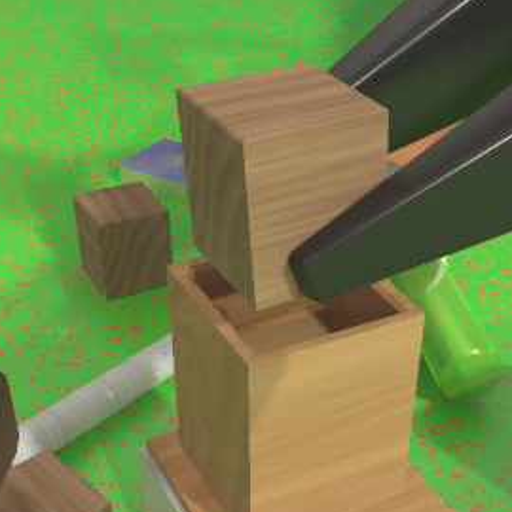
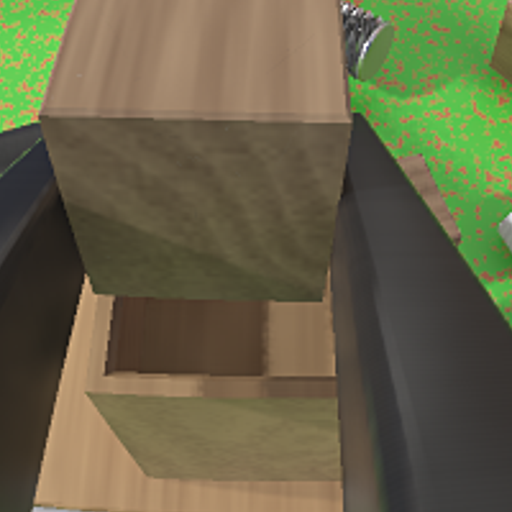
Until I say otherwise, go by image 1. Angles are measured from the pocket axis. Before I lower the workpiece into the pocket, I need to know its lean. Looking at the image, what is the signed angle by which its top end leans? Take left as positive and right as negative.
3°
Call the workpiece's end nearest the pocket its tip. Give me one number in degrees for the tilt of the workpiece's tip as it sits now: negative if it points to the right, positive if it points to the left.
-3°
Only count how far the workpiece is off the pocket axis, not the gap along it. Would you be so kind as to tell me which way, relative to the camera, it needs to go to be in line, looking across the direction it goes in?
Away from the camera
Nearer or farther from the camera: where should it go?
farther
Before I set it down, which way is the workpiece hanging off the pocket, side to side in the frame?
Left
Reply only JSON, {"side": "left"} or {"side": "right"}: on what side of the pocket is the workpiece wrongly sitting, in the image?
{"side": "left"}
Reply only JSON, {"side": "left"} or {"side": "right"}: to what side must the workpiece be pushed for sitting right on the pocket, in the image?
{"side": "right"}
